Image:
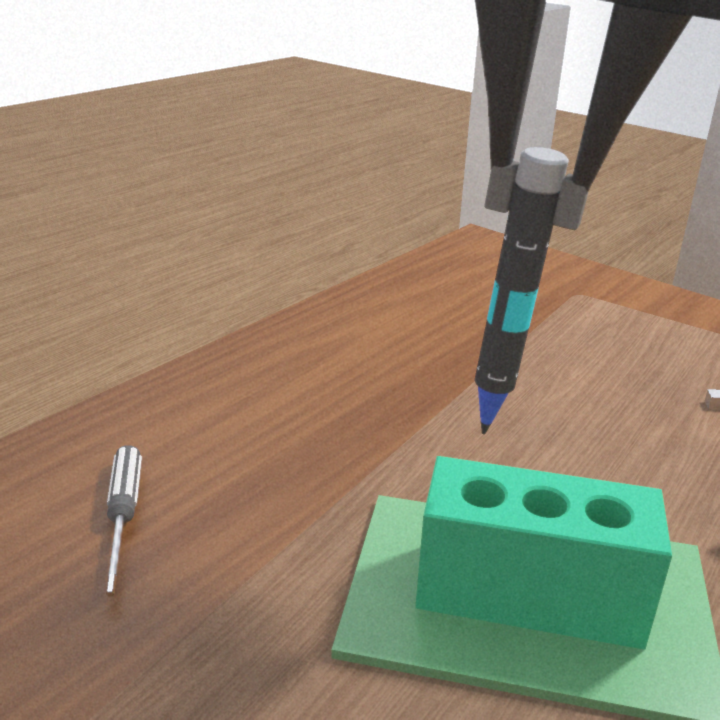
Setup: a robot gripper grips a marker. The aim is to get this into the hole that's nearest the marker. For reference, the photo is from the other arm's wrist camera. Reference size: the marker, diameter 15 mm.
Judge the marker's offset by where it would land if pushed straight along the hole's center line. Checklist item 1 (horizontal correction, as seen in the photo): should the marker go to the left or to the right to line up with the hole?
Right

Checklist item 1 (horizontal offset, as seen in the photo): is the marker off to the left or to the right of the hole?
Left

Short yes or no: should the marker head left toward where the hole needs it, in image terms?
No

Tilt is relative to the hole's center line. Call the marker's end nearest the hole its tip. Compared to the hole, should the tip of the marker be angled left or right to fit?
Right.

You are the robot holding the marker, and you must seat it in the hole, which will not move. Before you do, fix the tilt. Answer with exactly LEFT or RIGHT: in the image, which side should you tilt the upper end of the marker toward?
LEFT

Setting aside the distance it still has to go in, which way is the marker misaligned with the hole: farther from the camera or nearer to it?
Farther

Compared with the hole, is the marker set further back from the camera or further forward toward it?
Further back

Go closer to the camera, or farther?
Closer.
